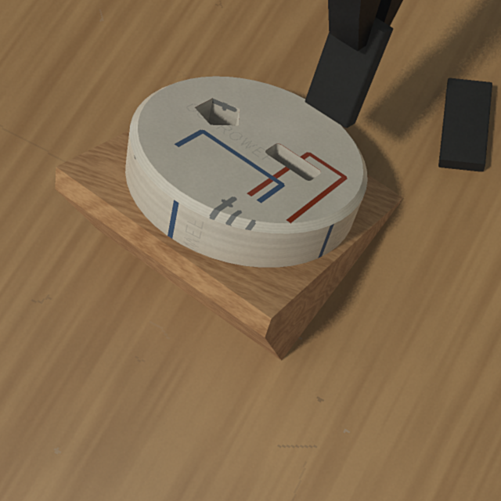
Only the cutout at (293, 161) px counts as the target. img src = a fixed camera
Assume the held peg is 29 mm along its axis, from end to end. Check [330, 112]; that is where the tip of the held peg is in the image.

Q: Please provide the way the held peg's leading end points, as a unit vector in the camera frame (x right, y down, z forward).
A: [-0.37, 0.70, 0.61]

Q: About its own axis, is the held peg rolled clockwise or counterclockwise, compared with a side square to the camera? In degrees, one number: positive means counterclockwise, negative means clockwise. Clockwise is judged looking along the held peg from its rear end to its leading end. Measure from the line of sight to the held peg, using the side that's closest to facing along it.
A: -21.6

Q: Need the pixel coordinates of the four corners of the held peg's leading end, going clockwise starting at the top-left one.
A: [303, 101], [314, 96], [356, 122], [346, 128]

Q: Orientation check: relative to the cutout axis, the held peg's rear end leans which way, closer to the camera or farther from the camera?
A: farther

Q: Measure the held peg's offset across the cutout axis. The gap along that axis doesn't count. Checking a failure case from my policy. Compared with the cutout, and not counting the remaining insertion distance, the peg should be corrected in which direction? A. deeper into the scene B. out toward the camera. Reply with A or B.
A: B

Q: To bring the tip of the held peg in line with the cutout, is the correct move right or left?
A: left

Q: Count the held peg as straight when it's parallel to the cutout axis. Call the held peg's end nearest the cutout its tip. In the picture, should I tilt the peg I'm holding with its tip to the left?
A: No

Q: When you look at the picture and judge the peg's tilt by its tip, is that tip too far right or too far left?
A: The tip is too far left.

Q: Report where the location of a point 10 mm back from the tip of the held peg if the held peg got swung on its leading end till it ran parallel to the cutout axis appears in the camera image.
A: [340, 82]

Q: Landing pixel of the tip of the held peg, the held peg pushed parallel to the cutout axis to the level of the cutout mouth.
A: [319, 144]

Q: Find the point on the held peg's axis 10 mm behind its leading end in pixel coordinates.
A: [341, 81]

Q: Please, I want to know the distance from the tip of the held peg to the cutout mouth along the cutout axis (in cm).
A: 1.16
